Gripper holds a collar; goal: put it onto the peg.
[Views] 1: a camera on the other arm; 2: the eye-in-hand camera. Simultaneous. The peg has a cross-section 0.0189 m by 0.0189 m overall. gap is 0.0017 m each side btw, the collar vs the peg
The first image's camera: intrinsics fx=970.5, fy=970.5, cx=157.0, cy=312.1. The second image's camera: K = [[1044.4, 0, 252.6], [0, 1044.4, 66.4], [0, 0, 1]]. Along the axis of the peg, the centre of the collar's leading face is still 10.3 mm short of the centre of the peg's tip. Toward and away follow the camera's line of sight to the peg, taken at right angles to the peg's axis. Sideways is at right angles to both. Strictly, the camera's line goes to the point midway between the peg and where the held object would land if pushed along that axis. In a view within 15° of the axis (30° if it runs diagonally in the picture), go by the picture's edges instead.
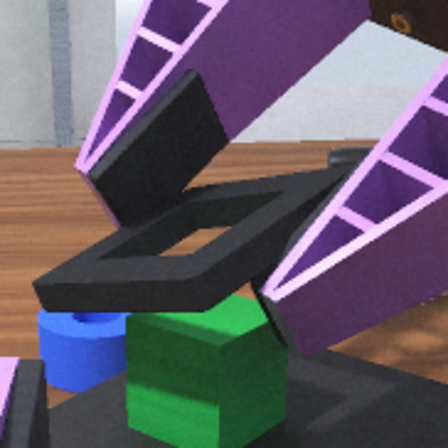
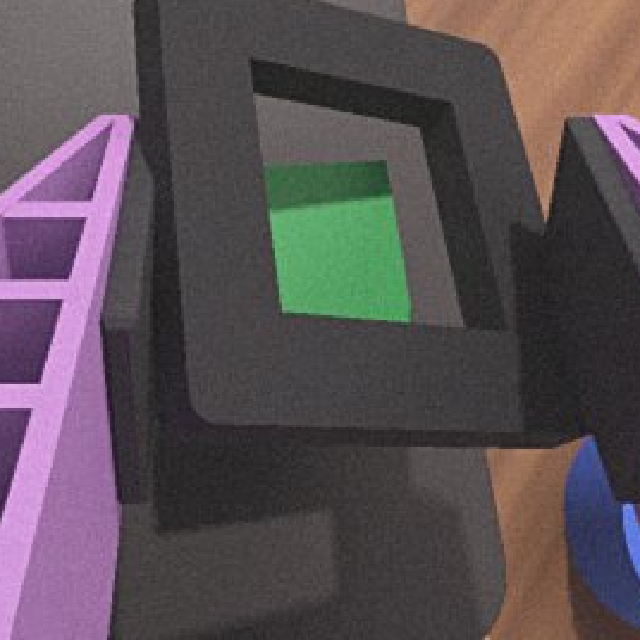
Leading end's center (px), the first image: (201, 255)
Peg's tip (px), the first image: (207, 312)
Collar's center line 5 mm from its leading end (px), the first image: (190, 225)
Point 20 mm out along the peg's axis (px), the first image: (209, 191)
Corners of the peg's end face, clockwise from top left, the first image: (125, 316), (197, 284), (289, 309), (219, 346)
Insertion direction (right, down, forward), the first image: [0.01, 0.93, 0.37]
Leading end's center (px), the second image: (344, 218)
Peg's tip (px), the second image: (310, 260)
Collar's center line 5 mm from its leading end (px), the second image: (377, 193)
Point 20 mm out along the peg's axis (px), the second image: (389, 214)
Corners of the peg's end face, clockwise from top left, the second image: (204, 169), (386, 160), (418, 351), (226, 373)
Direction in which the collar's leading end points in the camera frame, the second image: [-0.50, 0.51, 0.70]
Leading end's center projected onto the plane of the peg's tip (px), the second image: (308, 241)
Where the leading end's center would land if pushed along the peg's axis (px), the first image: (200, 316)
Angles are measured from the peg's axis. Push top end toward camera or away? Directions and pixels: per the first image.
toward
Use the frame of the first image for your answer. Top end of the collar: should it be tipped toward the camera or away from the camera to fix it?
toward
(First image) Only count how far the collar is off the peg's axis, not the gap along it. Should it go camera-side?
No.
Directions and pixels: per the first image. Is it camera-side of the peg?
Yes.
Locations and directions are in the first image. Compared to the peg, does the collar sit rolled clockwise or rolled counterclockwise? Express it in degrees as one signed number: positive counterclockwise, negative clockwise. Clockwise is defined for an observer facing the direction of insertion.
-6
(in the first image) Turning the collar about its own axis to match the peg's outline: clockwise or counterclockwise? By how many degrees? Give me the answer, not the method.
6° counterclockwise
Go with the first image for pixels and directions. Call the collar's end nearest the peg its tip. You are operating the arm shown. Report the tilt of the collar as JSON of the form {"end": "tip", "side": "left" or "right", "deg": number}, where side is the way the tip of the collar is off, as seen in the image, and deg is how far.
{"end": "tip", "side": "right", "deg": 20}
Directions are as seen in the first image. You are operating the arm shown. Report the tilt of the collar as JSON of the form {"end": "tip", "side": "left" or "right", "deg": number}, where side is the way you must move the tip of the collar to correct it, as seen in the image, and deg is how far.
{"end": "tip", "side": "left", "deg": 20}
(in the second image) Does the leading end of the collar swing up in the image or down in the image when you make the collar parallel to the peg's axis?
Up
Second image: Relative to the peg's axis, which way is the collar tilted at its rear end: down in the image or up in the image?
Up
